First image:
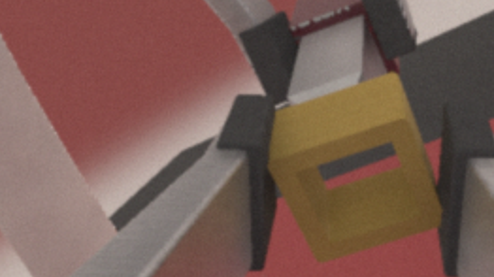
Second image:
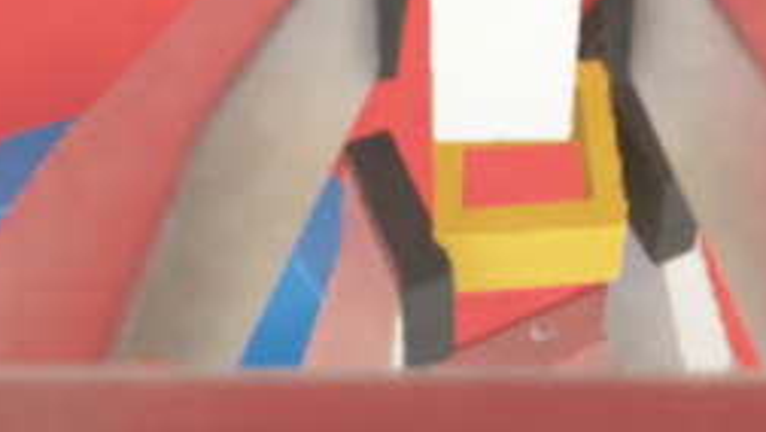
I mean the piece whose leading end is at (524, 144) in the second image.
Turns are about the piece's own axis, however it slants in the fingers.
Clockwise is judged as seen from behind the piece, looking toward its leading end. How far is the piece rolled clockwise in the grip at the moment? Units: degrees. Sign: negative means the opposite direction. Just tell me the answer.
-21
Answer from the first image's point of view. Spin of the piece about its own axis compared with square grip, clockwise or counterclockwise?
Counterclockwise
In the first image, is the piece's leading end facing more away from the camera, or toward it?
Away
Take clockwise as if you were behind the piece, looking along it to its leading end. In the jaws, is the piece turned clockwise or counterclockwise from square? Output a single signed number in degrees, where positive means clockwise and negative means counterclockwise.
-21
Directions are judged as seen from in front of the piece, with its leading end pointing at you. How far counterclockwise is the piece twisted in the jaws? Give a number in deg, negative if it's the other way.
-21
